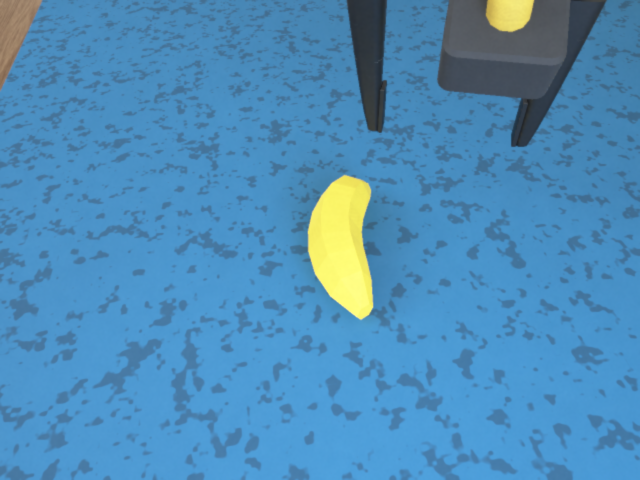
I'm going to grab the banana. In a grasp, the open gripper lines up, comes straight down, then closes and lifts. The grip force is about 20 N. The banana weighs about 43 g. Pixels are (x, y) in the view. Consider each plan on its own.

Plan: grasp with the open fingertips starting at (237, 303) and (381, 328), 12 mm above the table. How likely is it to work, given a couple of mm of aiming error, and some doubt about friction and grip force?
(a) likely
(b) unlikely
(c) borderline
b

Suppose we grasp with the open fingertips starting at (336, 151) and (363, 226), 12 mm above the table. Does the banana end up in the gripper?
No

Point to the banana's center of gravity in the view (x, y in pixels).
(341, 232)
